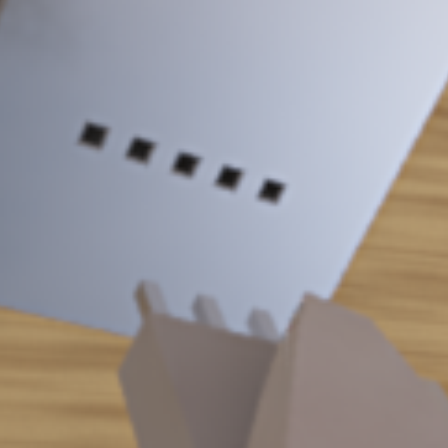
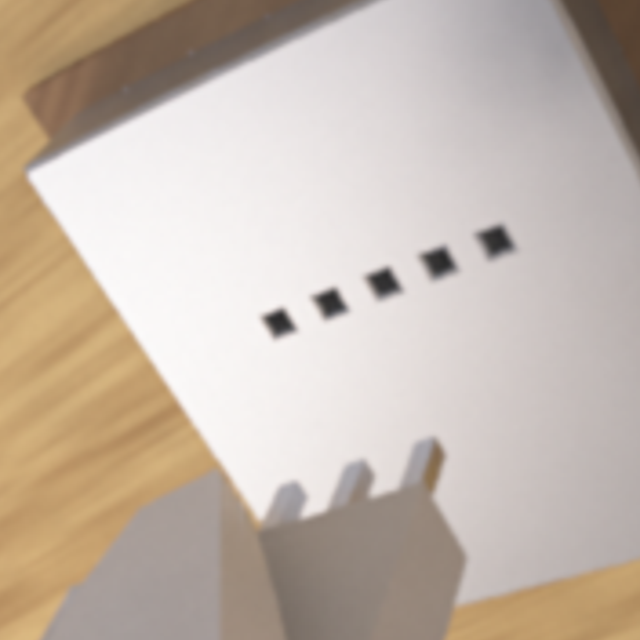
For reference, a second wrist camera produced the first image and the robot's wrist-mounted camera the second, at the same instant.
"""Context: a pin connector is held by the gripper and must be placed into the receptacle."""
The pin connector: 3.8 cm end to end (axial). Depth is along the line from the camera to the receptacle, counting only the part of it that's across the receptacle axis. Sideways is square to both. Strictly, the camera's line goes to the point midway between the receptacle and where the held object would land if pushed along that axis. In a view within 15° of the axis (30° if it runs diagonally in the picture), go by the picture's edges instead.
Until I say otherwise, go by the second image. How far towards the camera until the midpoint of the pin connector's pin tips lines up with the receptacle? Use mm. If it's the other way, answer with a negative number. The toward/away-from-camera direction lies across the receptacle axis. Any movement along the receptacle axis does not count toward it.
-0.2
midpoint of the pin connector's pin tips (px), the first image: (257, 316)
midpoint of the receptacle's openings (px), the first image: (185, 165)
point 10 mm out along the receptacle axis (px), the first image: (199, 194)
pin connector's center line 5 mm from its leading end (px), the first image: (267, 338)
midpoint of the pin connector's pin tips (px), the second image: (293, 490)
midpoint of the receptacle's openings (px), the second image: (383, 284)
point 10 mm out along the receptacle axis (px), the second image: (366, 324)
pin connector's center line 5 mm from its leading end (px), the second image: (280, 520)
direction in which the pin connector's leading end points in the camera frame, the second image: [0.31, -0.61, 0.73]
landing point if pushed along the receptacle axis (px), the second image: (383, 282)
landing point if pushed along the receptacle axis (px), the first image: (184, 165)
